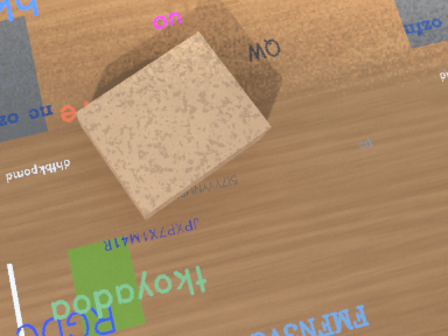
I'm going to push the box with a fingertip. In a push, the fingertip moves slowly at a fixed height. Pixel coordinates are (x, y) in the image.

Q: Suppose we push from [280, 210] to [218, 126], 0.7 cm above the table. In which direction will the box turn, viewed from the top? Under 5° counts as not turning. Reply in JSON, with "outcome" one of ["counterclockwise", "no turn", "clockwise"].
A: {"outcome": "counterclockwise"}

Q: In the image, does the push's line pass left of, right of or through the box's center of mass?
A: Right of it

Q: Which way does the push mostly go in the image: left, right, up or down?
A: up
